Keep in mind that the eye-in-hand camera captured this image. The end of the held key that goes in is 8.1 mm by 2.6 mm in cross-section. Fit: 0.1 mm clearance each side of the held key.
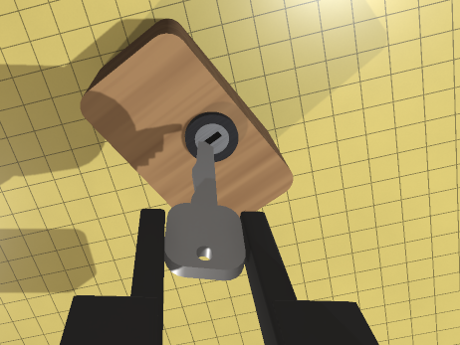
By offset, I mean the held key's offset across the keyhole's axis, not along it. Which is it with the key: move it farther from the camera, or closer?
Move it farther from the camera, 6.2 mm.

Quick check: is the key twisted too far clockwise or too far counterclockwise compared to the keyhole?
clockwise

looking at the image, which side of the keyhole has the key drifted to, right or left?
left

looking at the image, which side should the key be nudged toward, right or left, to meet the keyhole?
right

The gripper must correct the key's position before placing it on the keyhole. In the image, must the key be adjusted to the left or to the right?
To the right

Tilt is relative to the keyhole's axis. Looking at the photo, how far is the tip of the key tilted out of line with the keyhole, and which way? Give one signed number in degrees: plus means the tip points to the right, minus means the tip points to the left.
5.2°

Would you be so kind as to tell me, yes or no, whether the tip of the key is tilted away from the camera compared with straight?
No

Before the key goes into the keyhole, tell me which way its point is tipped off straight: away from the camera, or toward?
Toward

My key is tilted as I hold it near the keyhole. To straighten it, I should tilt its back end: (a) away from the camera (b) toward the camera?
b
